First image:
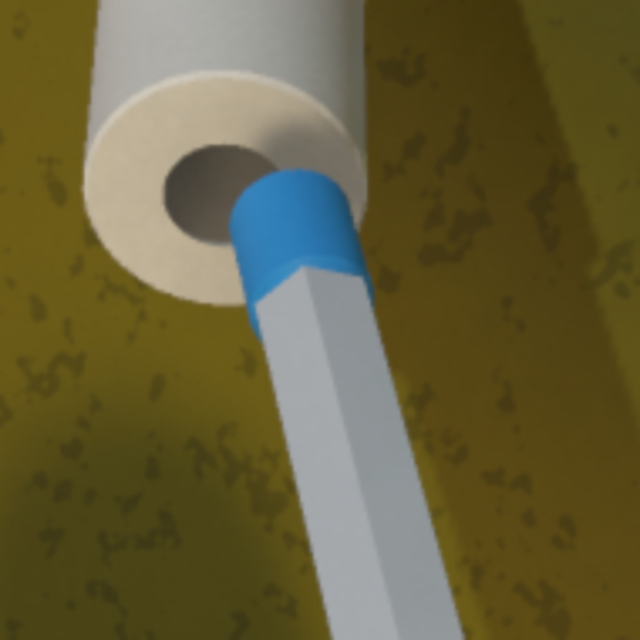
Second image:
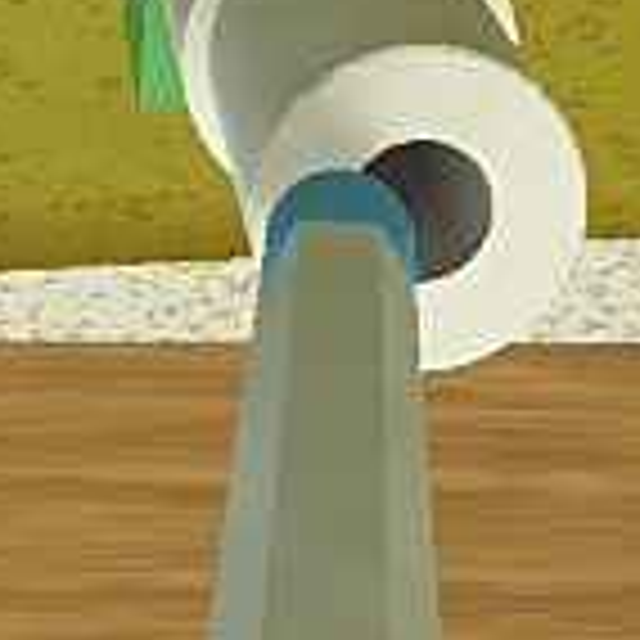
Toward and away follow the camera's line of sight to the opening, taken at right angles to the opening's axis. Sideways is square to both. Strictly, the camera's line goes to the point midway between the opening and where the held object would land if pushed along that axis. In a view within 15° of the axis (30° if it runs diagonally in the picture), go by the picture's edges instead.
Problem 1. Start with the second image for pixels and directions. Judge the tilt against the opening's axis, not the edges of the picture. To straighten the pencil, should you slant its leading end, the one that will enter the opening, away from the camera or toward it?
toward

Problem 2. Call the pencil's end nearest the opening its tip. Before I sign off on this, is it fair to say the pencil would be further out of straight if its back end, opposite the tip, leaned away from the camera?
No

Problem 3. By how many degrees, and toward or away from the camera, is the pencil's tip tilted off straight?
8.2 degrees, away from the camera.

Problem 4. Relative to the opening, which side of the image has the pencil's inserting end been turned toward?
Right

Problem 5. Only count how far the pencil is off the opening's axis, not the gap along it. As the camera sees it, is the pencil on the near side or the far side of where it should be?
the near side

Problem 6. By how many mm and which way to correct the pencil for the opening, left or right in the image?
5.8 mm right

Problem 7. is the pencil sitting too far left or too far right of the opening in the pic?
too far left

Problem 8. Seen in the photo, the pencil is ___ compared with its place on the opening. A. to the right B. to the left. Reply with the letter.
B
